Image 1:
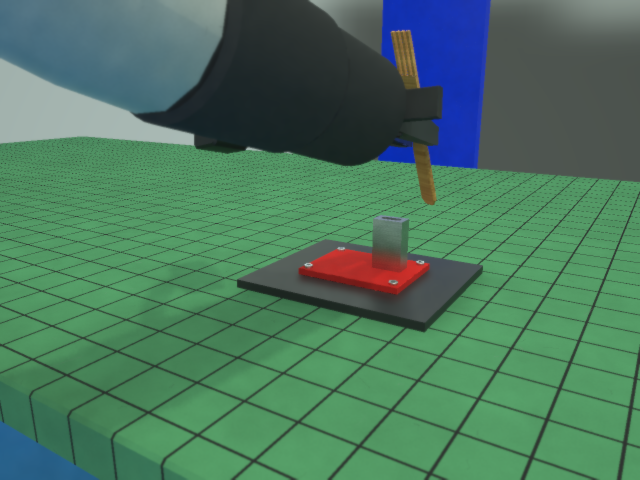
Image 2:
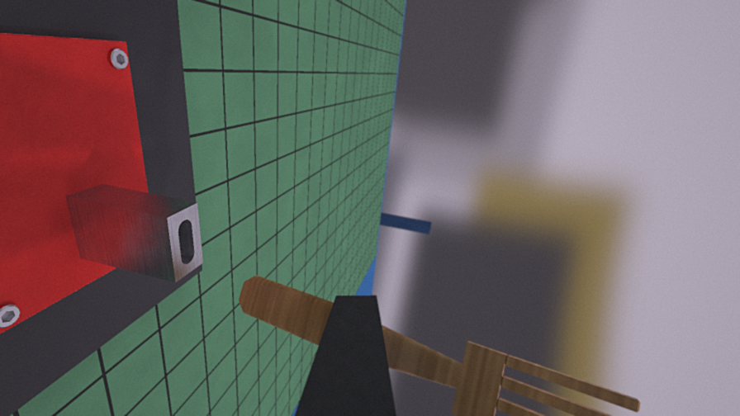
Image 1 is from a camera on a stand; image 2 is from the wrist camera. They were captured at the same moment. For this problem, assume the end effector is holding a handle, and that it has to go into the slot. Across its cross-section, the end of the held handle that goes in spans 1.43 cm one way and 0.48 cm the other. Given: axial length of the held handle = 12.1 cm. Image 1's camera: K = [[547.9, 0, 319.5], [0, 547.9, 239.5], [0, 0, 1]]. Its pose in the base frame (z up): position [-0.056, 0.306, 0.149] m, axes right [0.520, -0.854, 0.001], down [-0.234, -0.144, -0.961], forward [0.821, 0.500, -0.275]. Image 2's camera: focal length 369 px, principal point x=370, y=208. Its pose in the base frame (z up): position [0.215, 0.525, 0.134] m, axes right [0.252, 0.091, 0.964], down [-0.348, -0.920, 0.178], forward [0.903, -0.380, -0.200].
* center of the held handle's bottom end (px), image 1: x=429, y=203
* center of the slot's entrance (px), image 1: x=391, y=218
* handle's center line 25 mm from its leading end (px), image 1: x=424, y=171
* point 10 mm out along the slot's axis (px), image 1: x=391, y=205
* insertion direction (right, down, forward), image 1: [0.00, 0.96, 0.27]
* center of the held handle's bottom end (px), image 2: x=243, y=291
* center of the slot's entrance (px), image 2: x=186, y=242
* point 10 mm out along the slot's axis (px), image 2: x=213, y=248
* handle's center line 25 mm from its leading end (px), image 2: x=294, y=311
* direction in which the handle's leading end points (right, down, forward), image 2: [-0.86, -0.16, 0.49]
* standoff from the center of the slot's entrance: 11.8 mm
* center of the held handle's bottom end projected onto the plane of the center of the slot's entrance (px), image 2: x=216, y=284
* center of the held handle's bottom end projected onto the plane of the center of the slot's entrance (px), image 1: x=429, y=219
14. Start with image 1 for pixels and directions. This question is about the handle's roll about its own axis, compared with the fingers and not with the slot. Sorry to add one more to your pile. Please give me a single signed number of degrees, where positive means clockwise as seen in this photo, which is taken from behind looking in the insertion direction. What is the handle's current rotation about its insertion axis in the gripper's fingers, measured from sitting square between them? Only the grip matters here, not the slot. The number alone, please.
31.1
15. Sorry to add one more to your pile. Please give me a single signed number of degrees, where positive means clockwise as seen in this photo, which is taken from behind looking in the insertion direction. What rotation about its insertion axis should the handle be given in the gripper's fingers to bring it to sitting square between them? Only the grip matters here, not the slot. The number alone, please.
-31.1
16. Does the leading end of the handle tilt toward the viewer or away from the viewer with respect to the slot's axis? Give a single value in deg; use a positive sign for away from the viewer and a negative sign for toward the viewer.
+12.9
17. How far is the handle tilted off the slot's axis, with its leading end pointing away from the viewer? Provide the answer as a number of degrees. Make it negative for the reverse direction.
+12.9
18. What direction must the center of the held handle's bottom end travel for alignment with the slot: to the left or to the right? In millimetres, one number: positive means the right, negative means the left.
-27.3
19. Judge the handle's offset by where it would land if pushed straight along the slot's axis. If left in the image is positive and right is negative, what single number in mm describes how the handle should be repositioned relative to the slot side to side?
+27.3 mm
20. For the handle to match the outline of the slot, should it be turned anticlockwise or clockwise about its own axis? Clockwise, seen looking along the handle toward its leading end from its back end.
anticlockwise
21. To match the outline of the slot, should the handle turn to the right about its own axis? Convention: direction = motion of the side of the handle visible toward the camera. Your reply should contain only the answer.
yes
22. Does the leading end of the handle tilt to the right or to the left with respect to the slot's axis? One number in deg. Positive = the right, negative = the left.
+12.1
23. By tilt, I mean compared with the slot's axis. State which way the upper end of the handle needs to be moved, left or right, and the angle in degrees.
Right, 12.1 degrees
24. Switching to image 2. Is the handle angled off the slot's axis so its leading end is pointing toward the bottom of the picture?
no
